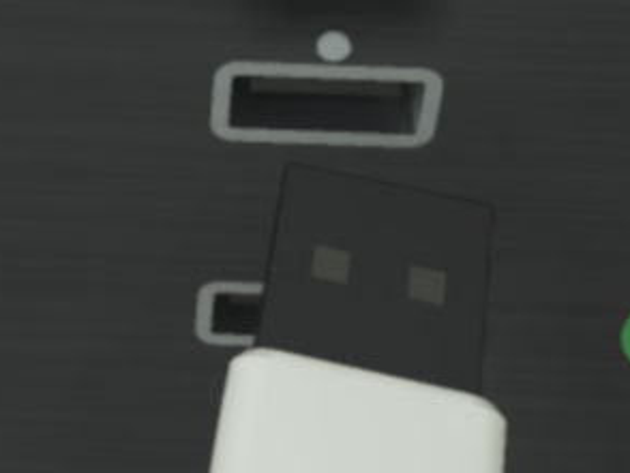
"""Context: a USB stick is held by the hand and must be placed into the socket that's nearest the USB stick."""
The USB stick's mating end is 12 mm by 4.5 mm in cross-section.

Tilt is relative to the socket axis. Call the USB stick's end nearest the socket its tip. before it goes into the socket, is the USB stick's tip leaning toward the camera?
yes

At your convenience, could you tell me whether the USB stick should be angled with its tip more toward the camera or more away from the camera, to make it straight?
Away

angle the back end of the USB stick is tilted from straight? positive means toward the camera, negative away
-15°

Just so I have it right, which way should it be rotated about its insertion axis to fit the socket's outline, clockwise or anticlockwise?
Anticlockwise

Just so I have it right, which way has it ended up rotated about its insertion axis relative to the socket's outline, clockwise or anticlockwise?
Clockwise

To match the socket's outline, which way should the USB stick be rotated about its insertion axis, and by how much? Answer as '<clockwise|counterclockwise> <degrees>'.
counterclockwise 2

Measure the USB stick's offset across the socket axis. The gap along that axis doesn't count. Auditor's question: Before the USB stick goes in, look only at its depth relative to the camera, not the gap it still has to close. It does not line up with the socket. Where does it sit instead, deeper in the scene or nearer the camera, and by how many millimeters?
Nearer the camera, 0.7 mm

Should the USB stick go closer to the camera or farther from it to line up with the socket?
Farther

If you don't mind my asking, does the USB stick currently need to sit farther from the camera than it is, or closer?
farther

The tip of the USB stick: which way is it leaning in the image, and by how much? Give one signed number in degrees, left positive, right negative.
-14°

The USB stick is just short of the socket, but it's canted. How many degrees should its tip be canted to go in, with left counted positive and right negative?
+14°

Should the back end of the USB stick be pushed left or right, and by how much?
Right, 14°

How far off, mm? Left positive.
-2.8 mm
